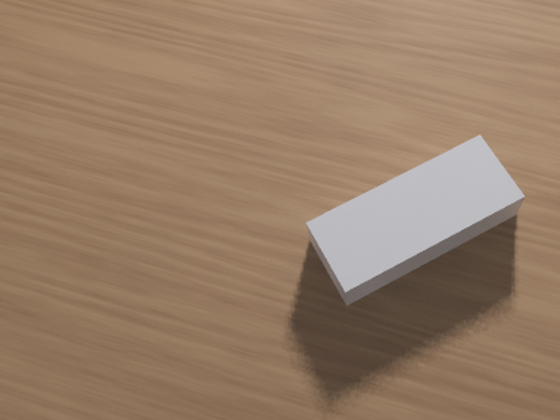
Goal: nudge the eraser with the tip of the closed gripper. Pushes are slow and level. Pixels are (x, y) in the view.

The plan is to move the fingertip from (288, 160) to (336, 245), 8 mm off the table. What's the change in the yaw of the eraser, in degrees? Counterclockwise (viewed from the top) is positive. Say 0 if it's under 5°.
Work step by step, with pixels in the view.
In the view, it goes mostly down.
The center of mass is at (414, 218).
The push's line passes left of the center of mass.
Pushing down, left of the center of mass, turns it counterclockwise.
Answer: 25
